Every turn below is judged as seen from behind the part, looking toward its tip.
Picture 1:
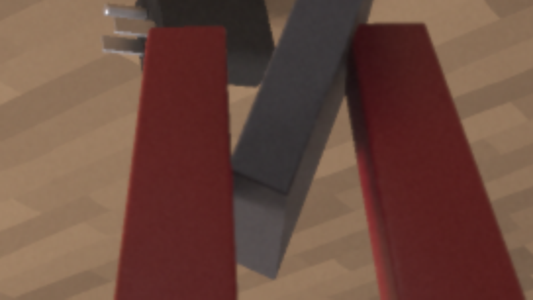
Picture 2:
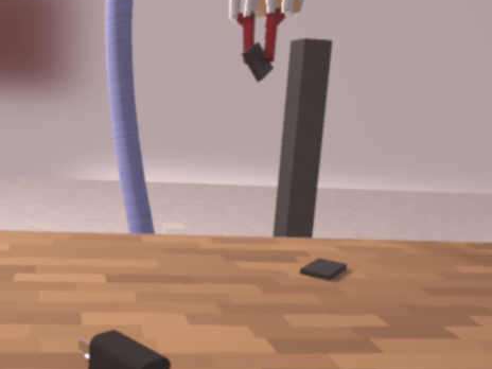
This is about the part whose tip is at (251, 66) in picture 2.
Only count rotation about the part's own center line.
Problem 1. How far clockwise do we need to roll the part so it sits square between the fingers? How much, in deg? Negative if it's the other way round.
-24
